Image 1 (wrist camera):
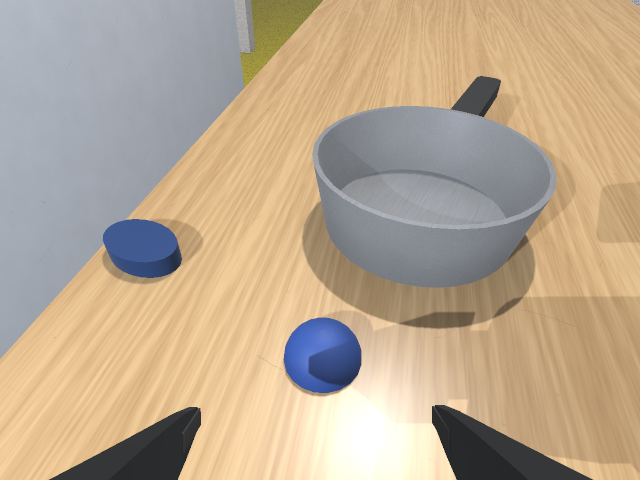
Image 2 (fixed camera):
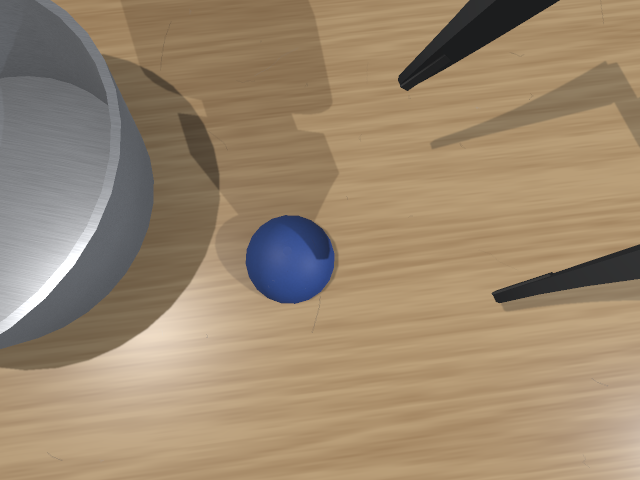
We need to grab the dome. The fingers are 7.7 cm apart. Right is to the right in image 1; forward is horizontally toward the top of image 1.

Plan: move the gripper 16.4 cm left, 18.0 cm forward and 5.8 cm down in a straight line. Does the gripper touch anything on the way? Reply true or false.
true
